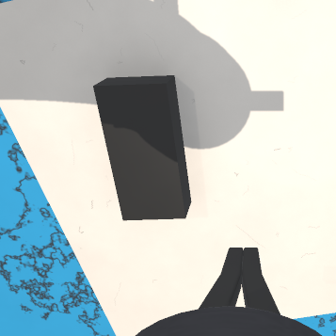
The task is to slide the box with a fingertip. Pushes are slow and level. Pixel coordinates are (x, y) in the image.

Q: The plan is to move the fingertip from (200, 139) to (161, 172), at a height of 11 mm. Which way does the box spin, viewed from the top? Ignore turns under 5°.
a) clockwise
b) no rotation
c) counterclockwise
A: a
